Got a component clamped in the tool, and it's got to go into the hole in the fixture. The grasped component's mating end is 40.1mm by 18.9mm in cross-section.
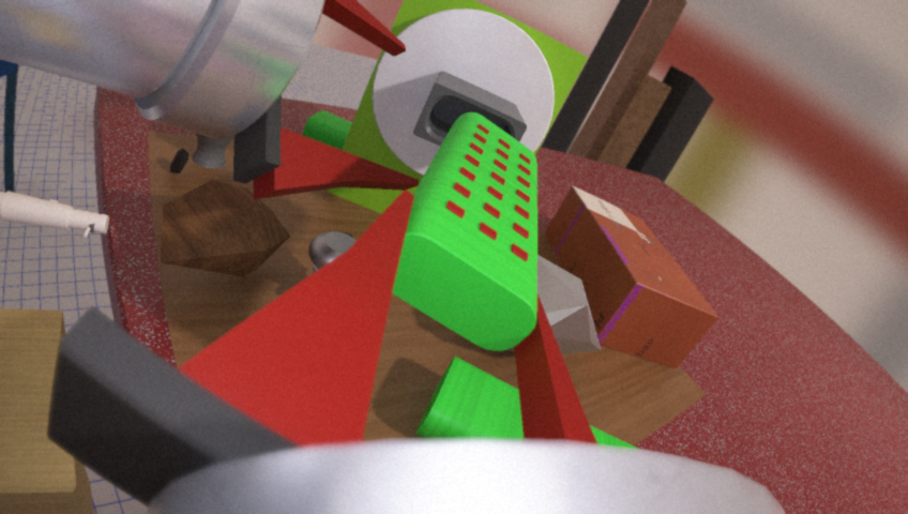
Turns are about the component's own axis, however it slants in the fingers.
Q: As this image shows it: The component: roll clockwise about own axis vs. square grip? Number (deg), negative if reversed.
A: -8

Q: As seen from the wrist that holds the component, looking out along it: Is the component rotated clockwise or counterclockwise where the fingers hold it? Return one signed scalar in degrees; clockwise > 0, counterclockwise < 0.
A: -8

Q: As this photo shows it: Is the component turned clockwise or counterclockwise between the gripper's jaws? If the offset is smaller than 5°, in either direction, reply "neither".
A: Counterclockwise
